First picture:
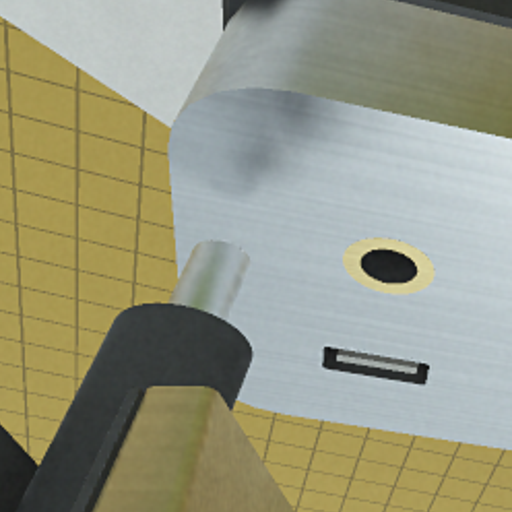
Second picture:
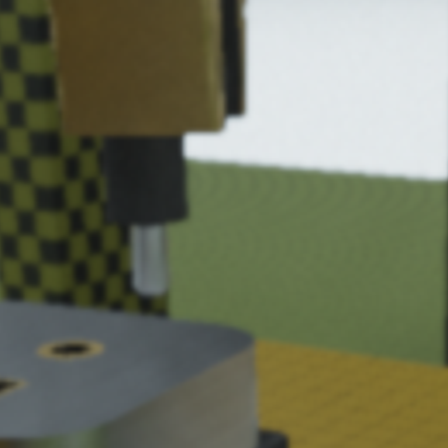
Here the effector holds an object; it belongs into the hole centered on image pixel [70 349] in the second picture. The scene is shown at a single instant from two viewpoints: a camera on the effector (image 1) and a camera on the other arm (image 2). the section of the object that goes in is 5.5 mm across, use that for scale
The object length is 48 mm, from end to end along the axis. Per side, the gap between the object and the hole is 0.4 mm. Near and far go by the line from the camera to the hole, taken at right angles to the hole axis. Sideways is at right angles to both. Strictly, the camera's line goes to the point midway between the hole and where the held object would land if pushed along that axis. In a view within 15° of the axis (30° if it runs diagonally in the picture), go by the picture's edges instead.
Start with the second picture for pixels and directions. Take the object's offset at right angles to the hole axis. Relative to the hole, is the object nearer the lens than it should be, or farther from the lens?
Farther
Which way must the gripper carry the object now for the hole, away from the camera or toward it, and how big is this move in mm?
Toward the camera, 9.4 mm.
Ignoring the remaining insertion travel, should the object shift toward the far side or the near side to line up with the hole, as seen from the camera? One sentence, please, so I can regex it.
It should shift toward the near side.
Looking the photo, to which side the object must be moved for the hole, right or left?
Left
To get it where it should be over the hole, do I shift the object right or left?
left
